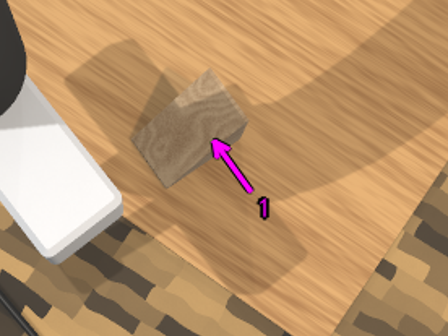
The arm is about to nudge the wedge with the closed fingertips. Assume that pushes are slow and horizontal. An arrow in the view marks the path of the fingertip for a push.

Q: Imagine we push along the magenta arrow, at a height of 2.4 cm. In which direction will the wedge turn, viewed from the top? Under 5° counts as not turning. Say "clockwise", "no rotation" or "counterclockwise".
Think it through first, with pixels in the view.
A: The push goes from (249, 190) to (214, 142).
In the view, it goes mostly up.
The center of mass is at (198, 125). Projected to the push's height, it's at (199, 121).
The push's line passes through the center of mass.
Pushing up, through the center of mass, slides it with almost no turn.
Answer: no rotation
